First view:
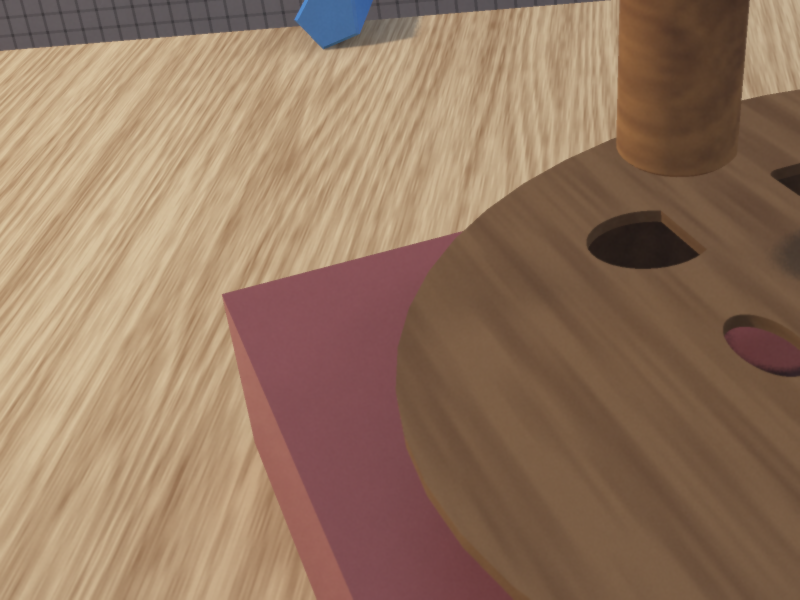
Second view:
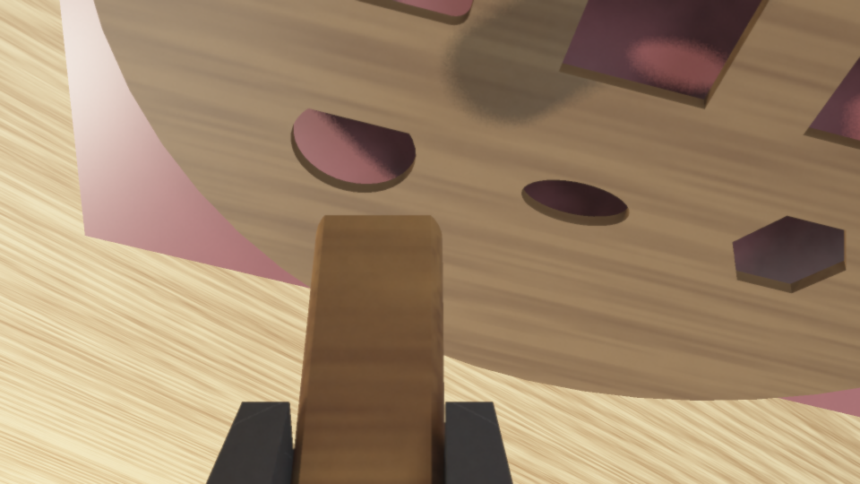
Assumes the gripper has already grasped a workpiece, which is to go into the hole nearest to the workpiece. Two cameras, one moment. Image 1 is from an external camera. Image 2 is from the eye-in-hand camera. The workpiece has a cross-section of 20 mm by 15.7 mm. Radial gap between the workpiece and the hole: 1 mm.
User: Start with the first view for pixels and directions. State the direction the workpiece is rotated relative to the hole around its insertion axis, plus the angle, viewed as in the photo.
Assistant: counterclockwise, 12°

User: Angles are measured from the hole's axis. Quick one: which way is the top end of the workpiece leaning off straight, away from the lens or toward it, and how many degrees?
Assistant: Toward the lens, 6°

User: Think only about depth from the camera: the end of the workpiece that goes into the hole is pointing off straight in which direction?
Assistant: Away from the camera

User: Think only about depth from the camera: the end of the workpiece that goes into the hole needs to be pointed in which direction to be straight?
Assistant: Toward the camera

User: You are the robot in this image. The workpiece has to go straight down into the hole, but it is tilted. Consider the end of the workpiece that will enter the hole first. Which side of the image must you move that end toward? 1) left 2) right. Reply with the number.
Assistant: 2

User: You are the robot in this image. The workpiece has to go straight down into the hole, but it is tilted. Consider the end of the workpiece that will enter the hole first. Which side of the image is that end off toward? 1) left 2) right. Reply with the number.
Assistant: 1

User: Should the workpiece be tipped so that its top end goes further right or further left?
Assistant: left

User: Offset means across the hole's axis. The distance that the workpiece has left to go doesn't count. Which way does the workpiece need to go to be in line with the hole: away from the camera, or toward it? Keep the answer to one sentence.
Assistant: It needs to go away from the camera.

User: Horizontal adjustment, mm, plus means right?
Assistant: -5.4 mm

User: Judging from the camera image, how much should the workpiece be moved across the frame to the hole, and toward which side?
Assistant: 5.4 mm toward the left

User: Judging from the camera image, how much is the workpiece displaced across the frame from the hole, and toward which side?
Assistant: 5.4 mm toward the right
